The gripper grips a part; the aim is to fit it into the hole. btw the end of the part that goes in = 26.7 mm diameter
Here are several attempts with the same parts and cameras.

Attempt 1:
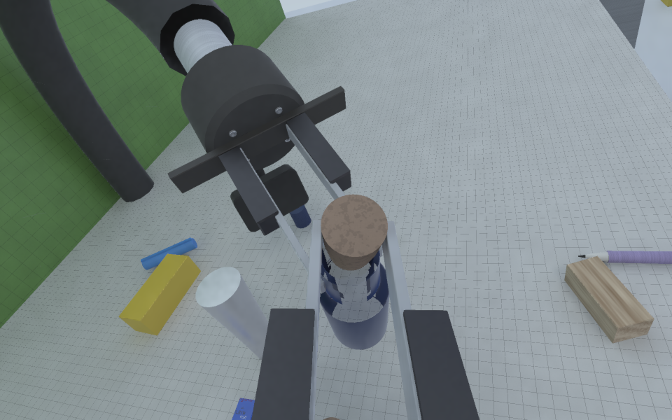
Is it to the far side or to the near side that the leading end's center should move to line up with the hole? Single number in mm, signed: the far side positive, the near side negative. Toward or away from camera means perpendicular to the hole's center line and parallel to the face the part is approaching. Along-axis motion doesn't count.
1

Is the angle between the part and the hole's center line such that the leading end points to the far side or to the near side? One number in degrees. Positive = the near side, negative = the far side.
-8
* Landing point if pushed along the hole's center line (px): [351, 255]
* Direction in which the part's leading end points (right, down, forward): [-0.02, 0.40, 0.92]

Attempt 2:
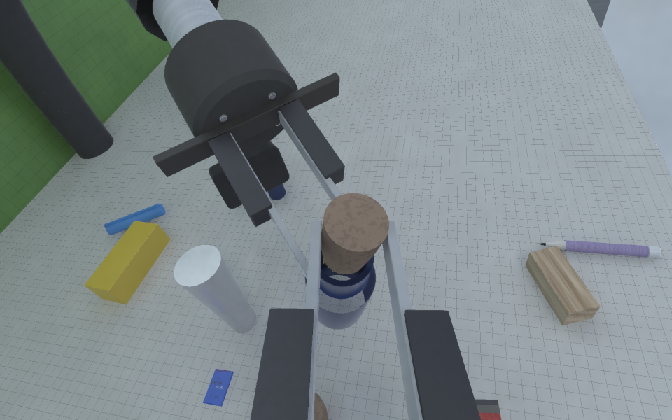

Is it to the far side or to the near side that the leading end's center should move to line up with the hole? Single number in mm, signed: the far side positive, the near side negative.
3

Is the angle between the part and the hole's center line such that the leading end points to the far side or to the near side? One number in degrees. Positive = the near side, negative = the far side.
8
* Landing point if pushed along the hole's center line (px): [343, 261]
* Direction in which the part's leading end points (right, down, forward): [-0.14, 0.50, 0.85]

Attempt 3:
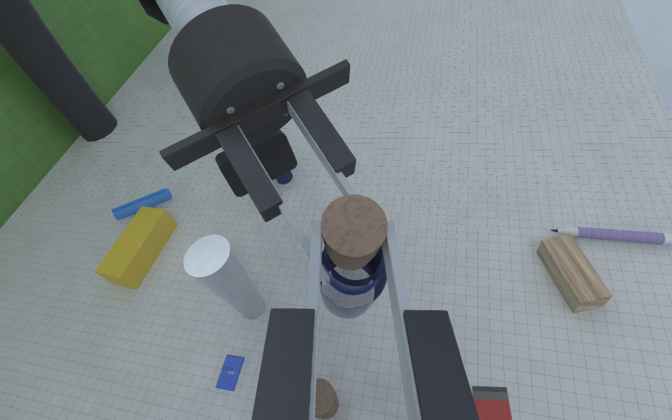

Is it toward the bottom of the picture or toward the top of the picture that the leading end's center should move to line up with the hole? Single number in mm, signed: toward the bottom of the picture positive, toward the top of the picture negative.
0

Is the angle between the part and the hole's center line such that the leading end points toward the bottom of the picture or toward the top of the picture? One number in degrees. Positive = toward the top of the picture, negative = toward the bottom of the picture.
-4
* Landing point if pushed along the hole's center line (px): [349, 253]
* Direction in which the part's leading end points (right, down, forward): [-0.02, 0.40, 0.92]

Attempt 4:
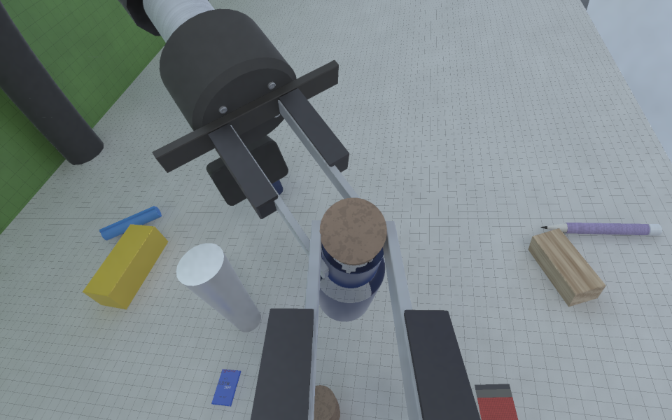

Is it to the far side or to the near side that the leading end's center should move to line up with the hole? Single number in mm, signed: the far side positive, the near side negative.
2

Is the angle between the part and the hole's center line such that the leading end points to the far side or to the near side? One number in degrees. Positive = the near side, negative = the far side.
-11
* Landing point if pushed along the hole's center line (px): [353, 246]
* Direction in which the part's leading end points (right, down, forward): [0.07, 0.23, 0.97]

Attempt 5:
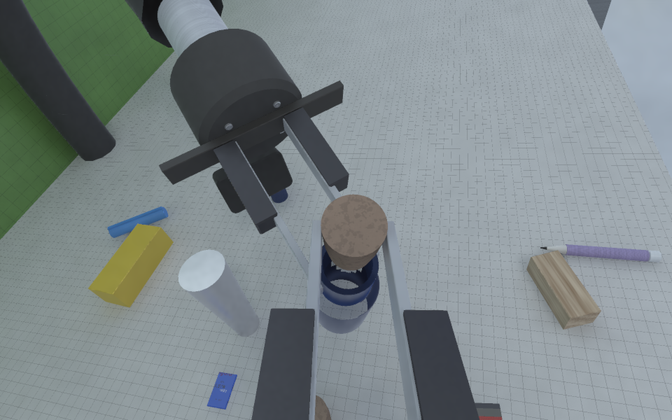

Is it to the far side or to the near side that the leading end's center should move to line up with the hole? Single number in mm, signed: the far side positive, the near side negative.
-3

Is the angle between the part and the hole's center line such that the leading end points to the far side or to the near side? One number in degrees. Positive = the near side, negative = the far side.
0
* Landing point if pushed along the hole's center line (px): [348, 258]
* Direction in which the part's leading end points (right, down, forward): [-0.02, 0.40, 0.92]

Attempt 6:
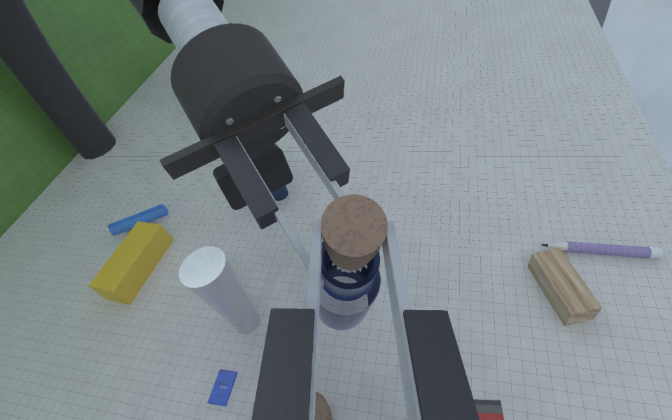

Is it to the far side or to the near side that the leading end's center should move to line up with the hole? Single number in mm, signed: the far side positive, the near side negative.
0

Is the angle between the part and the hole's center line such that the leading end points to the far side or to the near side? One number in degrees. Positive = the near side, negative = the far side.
0
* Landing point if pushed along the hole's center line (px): [348, 257]
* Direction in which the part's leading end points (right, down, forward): [-0.02, 0.40, 0.92]

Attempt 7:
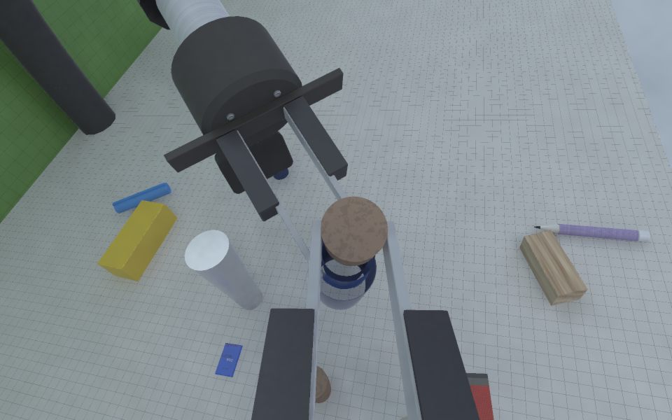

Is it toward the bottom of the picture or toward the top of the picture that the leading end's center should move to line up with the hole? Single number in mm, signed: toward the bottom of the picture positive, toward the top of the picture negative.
-2

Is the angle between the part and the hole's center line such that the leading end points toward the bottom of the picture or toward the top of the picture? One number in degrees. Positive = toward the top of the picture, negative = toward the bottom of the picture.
2
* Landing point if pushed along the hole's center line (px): [347, 255]
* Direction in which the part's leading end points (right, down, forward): [-0.01, 0.29, 0.96]

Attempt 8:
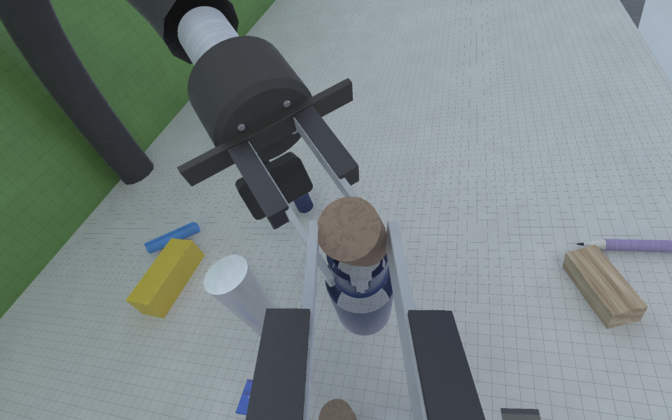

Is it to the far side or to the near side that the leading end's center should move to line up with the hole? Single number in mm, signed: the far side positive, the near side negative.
2

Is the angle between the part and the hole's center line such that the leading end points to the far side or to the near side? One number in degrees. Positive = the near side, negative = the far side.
-8
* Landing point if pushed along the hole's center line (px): [366, 253]
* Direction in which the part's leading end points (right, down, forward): [0.31, 0.29, 0.91]
